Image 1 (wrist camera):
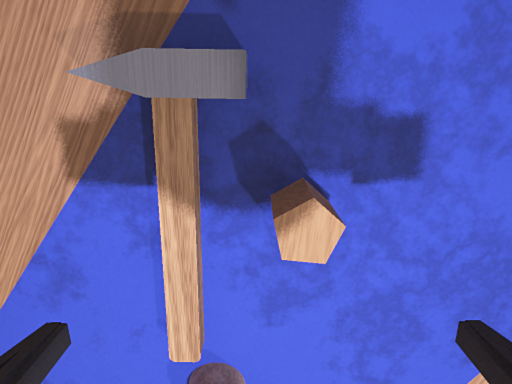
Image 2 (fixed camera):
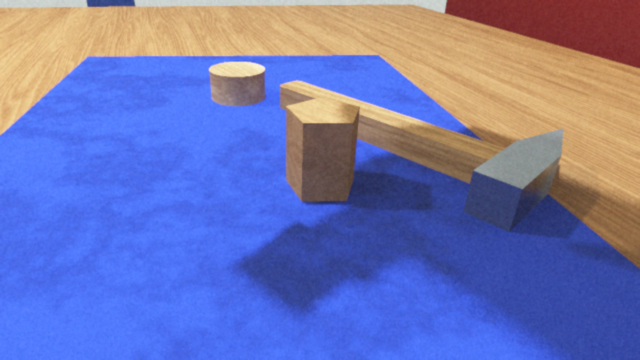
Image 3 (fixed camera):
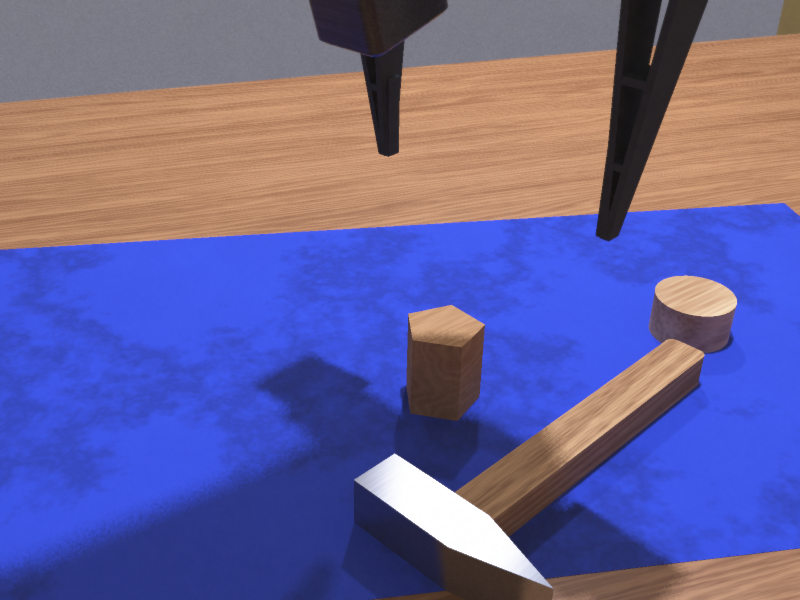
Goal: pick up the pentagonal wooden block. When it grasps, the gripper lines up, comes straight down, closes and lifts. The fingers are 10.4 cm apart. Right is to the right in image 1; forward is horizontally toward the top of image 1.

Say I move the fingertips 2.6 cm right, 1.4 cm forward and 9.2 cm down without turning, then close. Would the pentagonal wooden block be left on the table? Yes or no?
Yes
